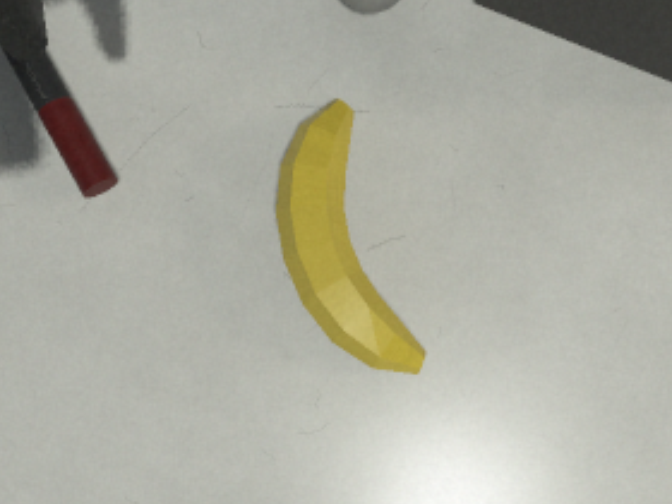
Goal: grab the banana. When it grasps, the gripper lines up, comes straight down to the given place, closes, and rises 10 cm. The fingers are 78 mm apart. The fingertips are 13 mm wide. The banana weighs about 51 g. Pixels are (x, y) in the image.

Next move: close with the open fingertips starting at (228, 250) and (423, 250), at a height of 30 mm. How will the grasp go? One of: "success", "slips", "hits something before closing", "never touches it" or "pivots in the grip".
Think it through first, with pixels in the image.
Way in: clear.
Between the pads: nothing. They close 5 mm short of it.
Answer: never touches it
